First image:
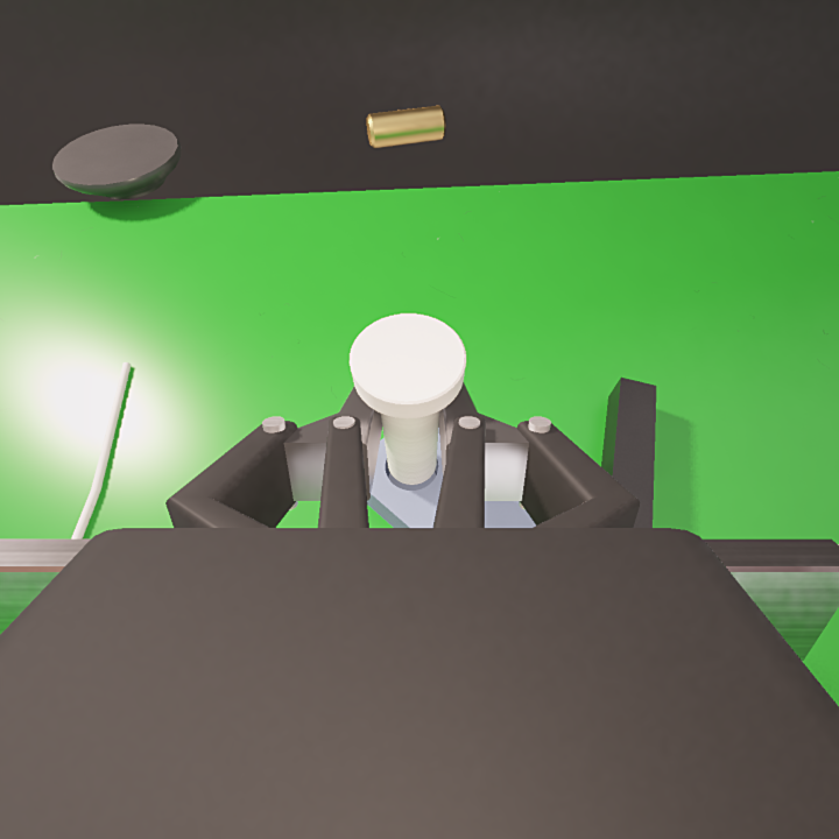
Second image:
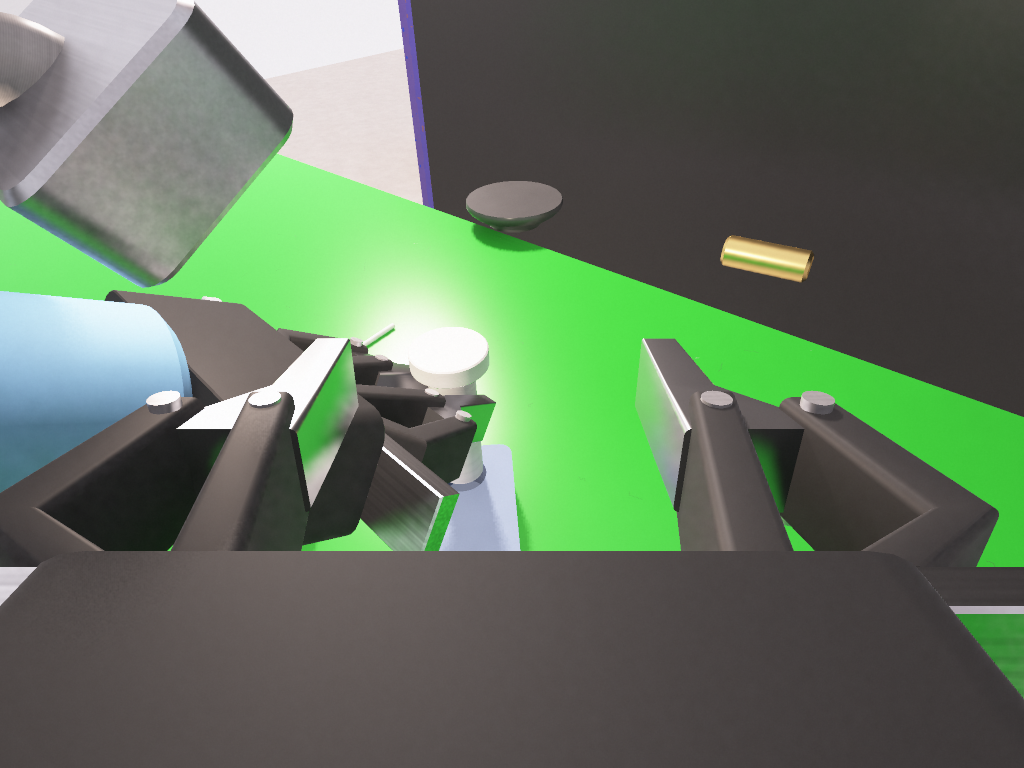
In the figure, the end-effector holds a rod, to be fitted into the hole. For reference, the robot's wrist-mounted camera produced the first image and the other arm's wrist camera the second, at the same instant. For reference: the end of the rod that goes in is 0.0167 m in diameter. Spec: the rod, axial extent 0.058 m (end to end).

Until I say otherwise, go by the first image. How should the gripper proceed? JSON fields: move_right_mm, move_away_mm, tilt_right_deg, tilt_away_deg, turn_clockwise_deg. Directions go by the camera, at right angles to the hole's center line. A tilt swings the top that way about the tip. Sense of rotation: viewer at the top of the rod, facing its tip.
{"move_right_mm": -0.2, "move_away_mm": 0.2, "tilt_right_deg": 0, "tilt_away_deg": 0, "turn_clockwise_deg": 0}
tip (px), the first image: (412, 462)
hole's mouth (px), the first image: (411, 465)
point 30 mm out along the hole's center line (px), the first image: (409, 421)
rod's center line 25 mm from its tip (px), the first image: (410, 425)
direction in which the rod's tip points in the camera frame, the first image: [0.00, 0.54, 0.84]
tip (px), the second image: (461, 468)
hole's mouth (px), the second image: (462, 473)
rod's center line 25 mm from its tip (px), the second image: (456, 420)
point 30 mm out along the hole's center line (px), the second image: (456, 416)
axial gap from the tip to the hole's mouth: 3.3 mm
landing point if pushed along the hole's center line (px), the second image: (462, 473)
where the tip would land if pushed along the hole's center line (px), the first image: (412, 466)
